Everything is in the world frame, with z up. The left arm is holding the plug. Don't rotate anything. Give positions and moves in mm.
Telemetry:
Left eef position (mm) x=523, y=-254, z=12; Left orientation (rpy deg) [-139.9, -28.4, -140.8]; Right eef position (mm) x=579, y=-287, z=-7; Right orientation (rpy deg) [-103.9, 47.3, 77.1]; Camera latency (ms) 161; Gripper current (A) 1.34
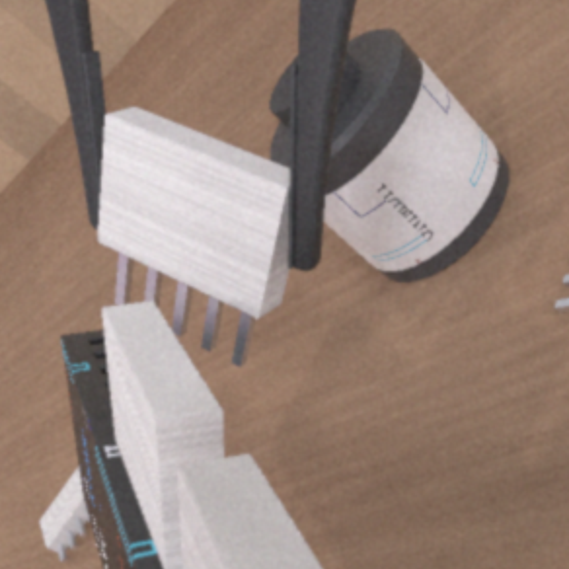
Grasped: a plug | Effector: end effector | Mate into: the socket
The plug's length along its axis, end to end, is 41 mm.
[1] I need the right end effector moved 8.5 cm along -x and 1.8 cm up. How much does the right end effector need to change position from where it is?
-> x=-85, y=0, z=18
